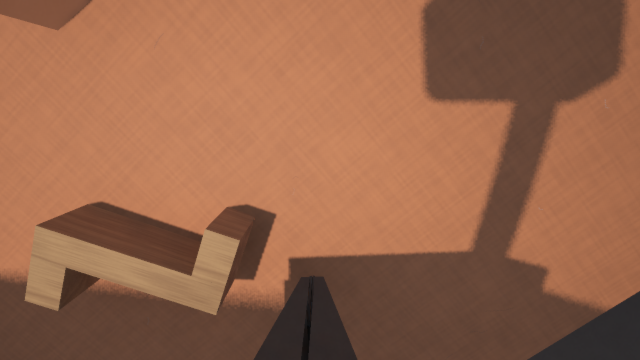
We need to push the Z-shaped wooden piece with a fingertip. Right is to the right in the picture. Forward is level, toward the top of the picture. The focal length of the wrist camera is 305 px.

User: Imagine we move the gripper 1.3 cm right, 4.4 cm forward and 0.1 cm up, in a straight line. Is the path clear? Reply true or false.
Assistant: true

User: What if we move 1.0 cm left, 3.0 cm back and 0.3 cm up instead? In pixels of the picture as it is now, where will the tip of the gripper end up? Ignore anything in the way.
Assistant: (295, 338)
